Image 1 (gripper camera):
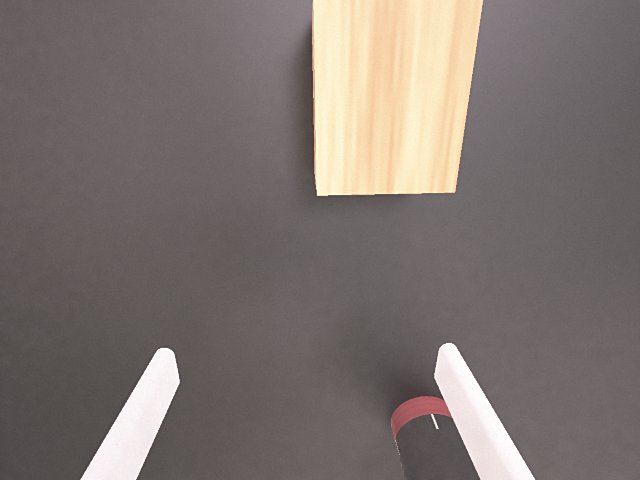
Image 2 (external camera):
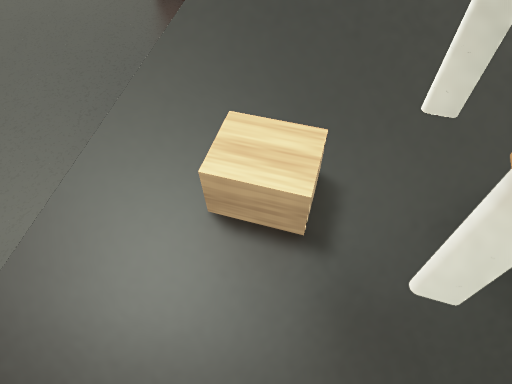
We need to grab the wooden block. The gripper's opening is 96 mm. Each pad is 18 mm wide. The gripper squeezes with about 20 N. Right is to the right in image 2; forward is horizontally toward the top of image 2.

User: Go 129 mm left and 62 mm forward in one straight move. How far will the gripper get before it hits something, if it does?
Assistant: All the way
